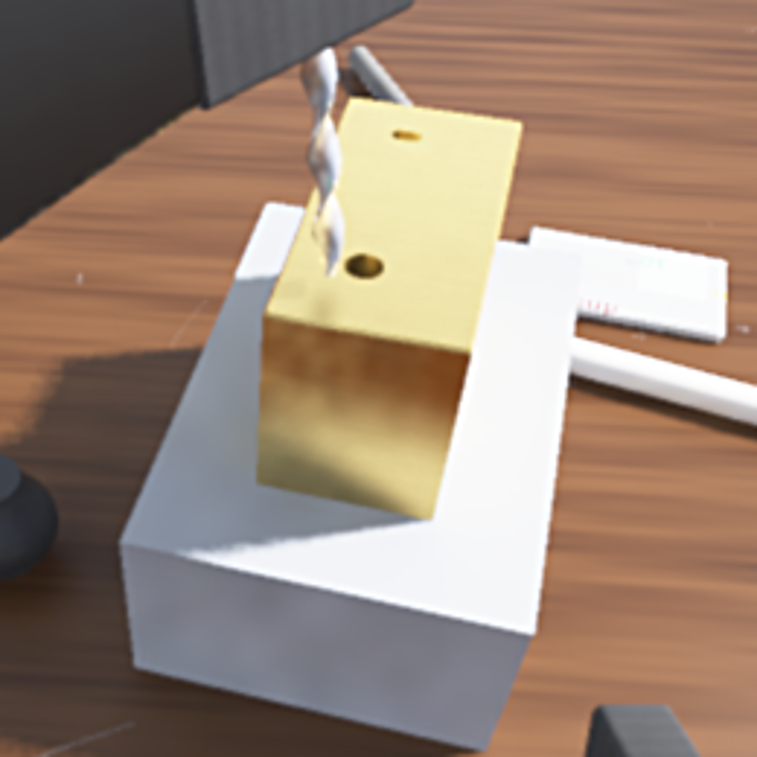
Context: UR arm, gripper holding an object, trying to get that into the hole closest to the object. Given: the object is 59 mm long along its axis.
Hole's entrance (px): x=363, y=266
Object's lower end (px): x=330, y=268
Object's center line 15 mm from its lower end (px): x=322, y=148
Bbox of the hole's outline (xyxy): [342, 253, 384, 279]
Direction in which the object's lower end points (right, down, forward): [0.13, 0.65, 0.75]
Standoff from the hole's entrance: 2.5 mm
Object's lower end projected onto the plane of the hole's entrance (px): x=328, y=285
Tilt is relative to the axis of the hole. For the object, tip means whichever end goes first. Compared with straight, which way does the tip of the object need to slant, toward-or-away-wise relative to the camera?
Away from the camera
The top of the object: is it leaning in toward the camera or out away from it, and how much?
Out away from the camera, 3 degrees
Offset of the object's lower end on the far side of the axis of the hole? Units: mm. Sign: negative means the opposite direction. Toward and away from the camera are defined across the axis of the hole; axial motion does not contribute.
-4.3
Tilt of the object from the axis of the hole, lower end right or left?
Right
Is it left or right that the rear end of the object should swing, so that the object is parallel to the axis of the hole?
Right
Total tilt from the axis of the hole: 8°
